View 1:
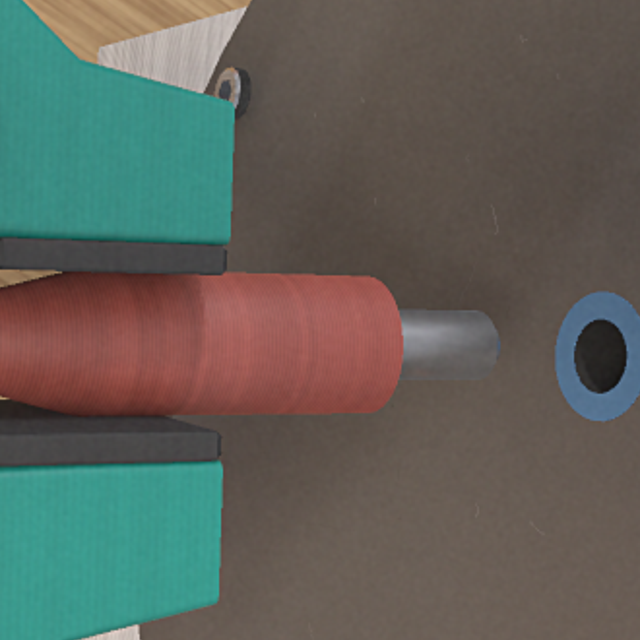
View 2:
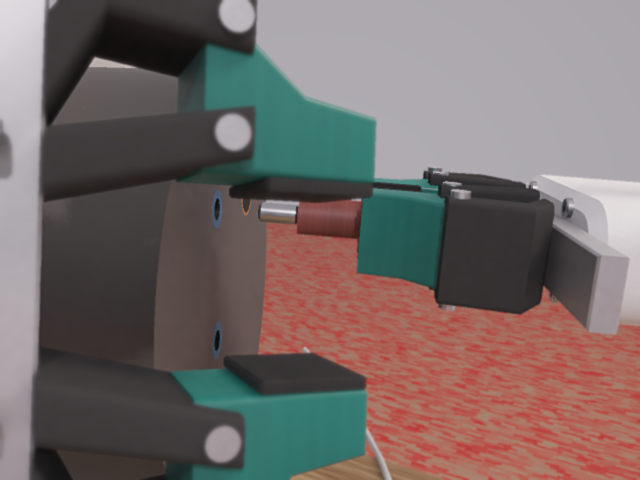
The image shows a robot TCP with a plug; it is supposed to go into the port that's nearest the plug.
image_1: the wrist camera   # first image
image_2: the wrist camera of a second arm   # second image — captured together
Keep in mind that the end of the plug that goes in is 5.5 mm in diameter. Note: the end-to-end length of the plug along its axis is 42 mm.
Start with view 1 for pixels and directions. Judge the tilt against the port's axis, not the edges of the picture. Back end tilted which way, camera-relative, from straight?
Away from the camera.
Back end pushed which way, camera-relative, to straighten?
Toward the camera.
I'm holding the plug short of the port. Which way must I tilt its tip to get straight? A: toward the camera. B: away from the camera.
B
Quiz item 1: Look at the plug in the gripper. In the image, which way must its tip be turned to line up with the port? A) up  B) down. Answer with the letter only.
B
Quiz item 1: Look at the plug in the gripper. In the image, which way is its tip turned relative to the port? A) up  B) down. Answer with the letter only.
A
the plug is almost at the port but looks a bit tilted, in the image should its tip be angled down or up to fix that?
its tip should be angled down.
